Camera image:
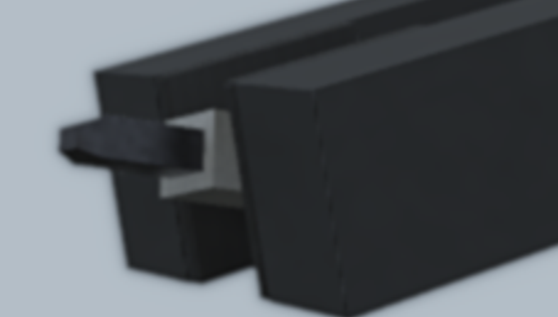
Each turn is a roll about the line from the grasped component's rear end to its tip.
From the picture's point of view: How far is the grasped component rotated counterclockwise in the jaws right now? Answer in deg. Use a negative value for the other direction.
12
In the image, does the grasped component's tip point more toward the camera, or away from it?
Toward
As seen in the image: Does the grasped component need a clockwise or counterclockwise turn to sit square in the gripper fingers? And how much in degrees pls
12° clockwise
